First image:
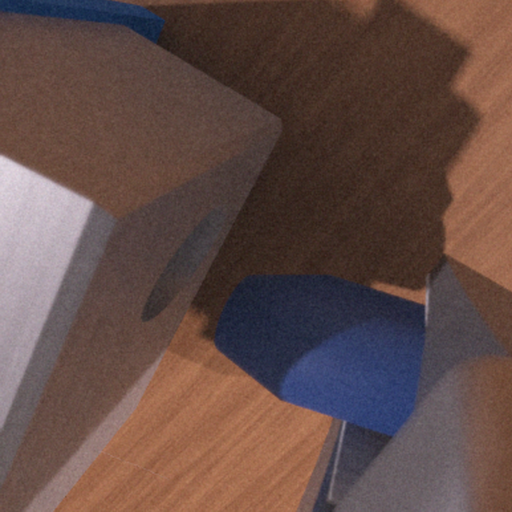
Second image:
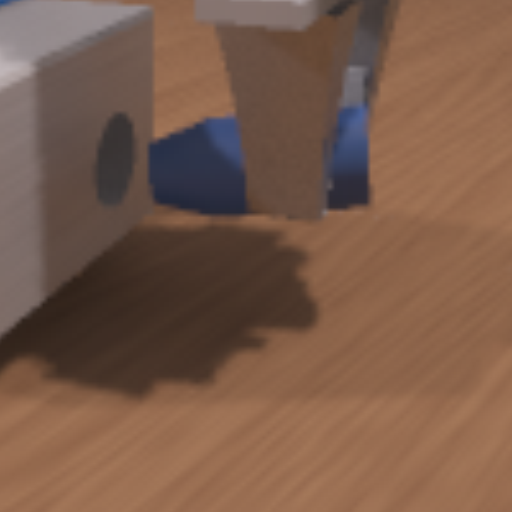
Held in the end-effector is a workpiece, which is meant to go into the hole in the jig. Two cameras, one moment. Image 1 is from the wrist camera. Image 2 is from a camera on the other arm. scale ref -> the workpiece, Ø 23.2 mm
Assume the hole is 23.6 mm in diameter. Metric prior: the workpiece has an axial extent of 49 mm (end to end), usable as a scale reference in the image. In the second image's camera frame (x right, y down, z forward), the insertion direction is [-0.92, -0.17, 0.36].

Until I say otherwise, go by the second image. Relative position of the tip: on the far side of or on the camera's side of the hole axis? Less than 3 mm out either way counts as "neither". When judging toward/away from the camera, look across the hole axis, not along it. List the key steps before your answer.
The second image: tip at (153, 172), hole at (115, 161)
The first image: tip at (237, 311), hole at (188, 260)
Let g be the gap along the axis, d the offset away from the second image's camera, and s the offset downward in the second image
s ≈ 1.4 mm
In the second image it looks 8.9 mm out along the axis: 0.92 g + 0.39 d = 8.9
In the first image it looks 4.2 mm across the axis (down is positive): -0.95 d - 0.3 s = 4.2
Solving: g = 11.7 mm, d = -4.9 mm
Answer: Camera's side
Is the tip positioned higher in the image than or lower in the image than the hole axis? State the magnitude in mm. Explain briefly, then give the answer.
Tip at (153, 172), hole at (115, 161)
Gap along the axis ≈ 11.8 mm
Pushed straight in, it lands at (107, 166)
Its miss has a component of 5.9 px down in the image
Scale that way ≈ 4.21 px/mm
Offset = 5.9 / 4.21 = 1.4 mm
Answer: Lower, 1.4 mm
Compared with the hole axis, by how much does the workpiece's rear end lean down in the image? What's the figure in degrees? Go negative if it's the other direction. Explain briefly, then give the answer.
Tip at (153, 172)
30 mm back along its center line: (281, 162)
If it were straight, that would be at (275, 189)
The difference has a component of 27.6 px up in the image
At about 4.43 px/mm, that's 27.6 / 4.43 = 6.2 mm
Its rear end leans asin(6.2 / 30) = 12° that way, so its tip points down in the image
Answer: -12
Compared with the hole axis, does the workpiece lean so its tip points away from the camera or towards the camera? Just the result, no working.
Towards
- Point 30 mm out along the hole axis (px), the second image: (233, 177)
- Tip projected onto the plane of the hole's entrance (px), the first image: (177, 282)
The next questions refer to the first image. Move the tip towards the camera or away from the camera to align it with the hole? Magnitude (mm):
Towards, 2.9 mm
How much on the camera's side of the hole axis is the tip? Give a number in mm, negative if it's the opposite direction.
-2.9
